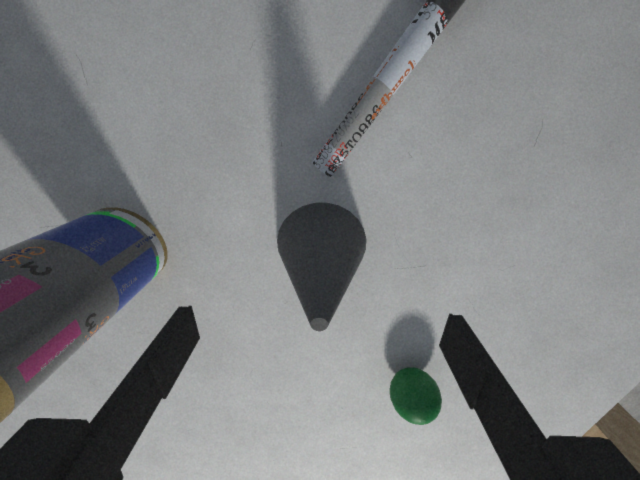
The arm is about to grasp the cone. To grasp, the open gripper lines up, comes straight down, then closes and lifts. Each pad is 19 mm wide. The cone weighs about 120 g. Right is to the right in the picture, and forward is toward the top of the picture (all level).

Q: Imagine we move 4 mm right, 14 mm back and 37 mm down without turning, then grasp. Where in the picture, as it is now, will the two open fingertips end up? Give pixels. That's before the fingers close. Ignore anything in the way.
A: [236, 294] and [418, 299]

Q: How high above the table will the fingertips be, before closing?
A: 63 mm

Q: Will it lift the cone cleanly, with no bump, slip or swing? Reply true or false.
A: true

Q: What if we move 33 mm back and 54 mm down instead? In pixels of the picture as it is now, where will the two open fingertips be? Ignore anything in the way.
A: [242, 300] and [399, 305]

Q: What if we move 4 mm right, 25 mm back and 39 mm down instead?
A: [239, 306] and [413, 312]
